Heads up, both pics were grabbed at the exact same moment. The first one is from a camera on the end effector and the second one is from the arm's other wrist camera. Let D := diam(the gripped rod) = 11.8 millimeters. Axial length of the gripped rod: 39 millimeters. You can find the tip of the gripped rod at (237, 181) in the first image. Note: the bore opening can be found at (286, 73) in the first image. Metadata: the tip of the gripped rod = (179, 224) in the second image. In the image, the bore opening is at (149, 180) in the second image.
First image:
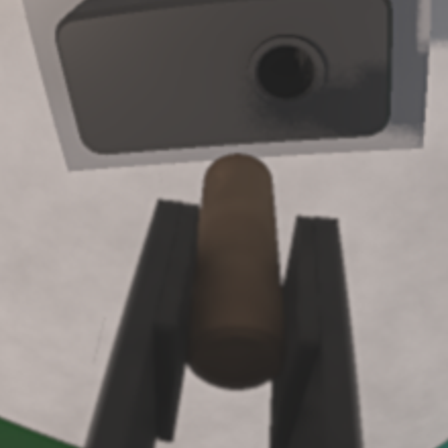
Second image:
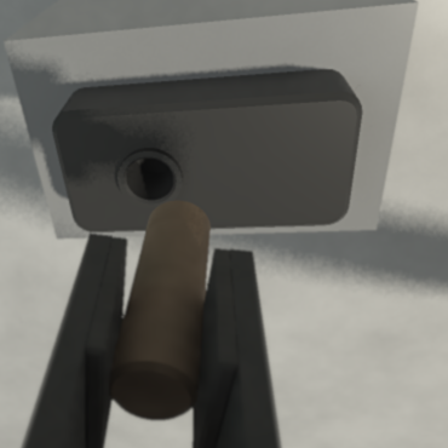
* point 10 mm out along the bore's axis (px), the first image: (288, 92)
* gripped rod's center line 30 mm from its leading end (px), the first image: (237, 309)
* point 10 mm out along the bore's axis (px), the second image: (145, 201)
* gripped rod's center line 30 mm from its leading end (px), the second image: (159, 343)
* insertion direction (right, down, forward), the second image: [0.11, -0.59, 0.80]
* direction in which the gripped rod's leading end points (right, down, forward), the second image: [0.14, -0.59, 0.80]
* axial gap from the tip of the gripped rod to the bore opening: 3.02 cm
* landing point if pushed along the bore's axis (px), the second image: (187, 154)
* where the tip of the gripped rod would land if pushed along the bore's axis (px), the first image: (242, 105)
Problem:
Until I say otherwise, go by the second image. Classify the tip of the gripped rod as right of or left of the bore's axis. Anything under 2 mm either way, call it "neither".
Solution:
right
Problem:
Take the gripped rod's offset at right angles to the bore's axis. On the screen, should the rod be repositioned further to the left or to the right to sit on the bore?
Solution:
It should be repositioned further to the left.
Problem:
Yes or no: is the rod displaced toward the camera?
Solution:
Yes
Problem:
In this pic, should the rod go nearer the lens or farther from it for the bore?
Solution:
Farther
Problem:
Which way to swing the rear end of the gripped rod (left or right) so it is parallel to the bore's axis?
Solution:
right
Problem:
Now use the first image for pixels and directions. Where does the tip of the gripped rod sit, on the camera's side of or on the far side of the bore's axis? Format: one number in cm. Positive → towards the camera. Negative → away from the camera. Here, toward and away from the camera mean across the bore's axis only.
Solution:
-0.73
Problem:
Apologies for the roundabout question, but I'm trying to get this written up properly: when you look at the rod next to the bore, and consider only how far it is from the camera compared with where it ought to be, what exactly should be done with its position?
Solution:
Move it closer to the camera
